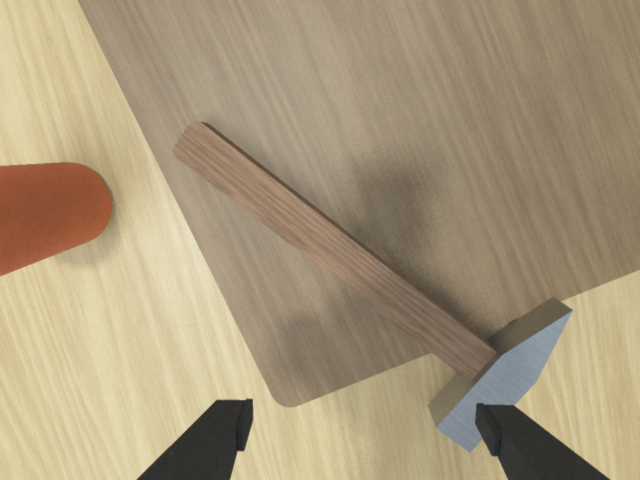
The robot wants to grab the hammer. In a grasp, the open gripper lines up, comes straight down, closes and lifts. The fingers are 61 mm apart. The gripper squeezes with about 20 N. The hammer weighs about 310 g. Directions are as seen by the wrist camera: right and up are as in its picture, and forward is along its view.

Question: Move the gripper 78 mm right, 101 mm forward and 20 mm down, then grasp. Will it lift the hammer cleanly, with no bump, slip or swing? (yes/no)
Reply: no

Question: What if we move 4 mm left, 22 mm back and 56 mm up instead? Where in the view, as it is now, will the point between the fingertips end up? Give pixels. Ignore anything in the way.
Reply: (352, 201)

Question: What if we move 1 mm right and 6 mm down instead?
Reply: (366, 431)

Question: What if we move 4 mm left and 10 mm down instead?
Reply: (351, 448)

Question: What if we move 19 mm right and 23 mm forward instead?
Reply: (418, 386)

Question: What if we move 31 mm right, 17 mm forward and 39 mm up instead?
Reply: (458, 264)

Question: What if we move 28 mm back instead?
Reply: (374, 452)

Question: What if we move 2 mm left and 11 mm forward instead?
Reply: (355, 397)
